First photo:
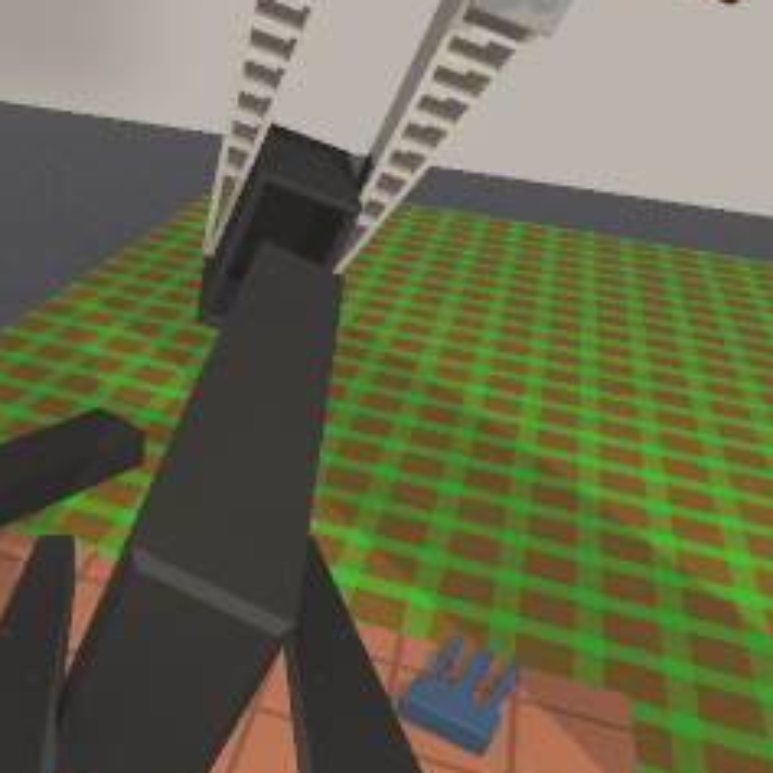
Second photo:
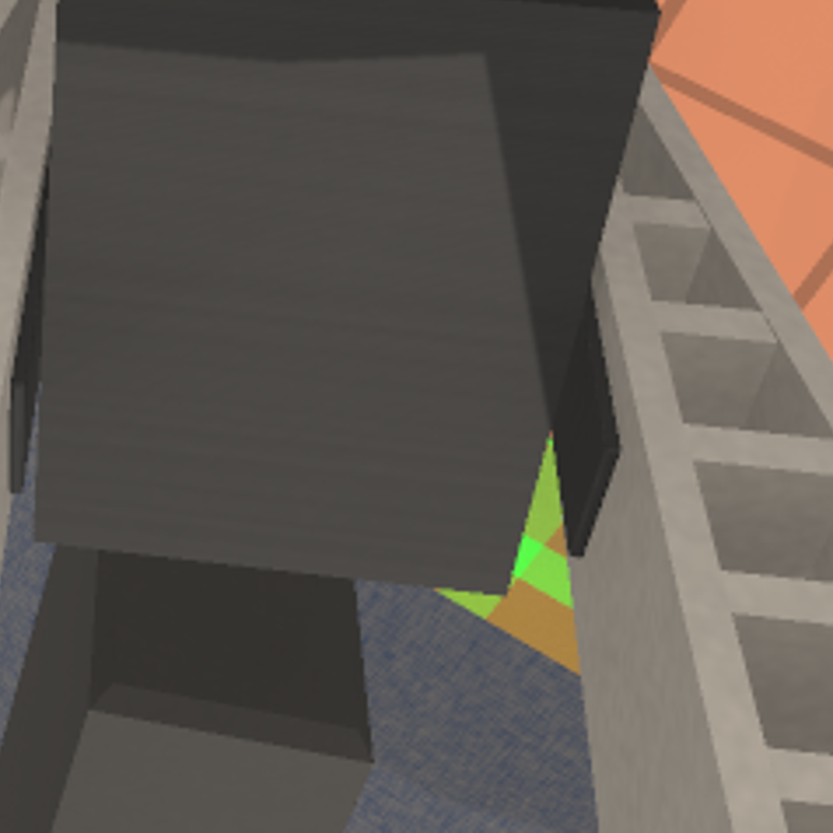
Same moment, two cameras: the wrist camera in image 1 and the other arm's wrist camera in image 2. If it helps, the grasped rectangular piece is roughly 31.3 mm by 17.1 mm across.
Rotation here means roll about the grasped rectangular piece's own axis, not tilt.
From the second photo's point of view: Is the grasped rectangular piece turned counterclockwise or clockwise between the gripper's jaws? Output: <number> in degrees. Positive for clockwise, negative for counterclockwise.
-23
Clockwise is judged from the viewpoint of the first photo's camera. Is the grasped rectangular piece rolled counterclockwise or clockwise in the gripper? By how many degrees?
clockwise, 23°
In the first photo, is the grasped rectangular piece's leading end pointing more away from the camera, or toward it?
away
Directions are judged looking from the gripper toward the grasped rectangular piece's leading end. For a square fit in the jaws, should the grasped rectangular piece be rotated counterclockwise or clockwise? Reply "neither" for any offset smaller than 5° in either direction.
counterclockwise
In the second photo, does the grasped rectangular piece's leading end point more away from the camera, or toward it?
toward
